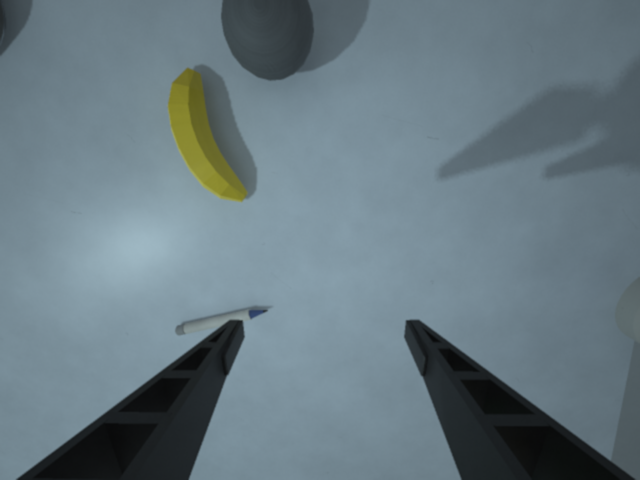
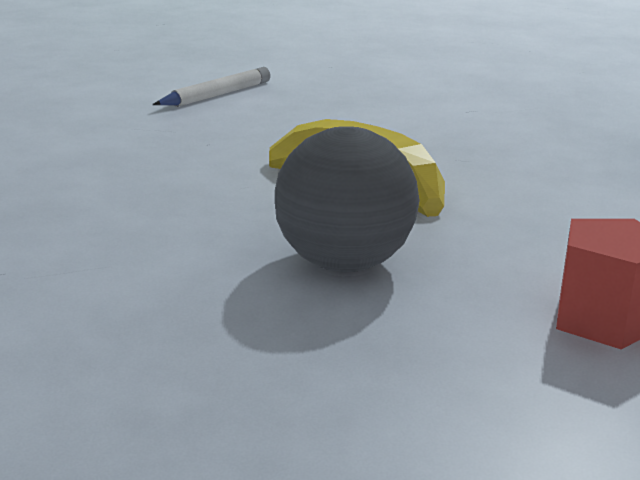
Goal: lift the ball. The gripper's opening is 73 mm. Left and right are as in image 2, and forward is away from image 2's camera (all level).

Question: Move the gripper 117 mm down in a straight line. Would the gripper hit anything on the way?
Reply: No.
